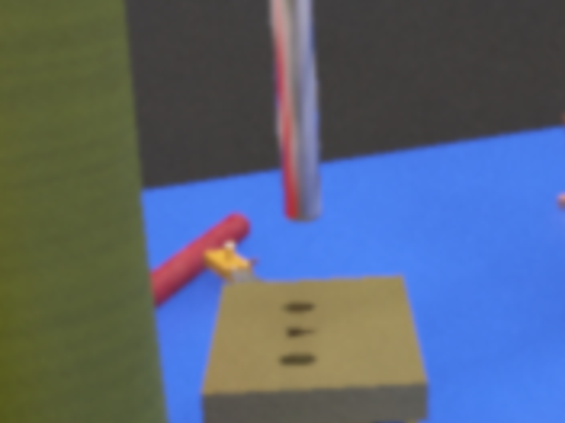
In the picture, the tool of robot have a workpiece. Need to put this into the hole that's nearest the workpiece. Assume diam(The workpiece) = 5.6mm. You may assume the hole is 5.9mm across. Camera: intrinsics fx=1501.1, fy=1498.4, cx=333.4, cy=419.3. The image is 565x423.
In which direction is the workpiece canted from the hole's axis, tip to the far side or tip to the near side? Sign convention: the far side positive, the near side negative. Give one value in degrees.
-3
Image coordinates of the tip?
[303, 220]
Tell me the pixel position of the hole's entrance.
[297, 359]
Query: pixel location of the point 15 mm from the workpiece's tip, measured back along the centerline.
[297, 115]
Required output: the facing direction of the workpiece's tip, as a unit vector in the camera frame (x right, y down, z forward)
[0.05, 0.95, 0.29]
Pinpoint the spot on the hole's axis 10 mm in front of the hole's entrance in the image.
[293, 294]
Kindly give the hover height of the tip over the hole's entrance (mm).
21
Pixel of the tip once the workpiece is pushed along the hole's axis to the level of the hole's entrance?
[310, 355]
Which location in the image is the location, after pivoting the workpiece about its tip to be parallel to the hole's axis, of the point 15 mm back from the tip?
[297, 115]
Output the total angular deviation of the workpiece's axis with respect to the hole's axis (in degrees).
3
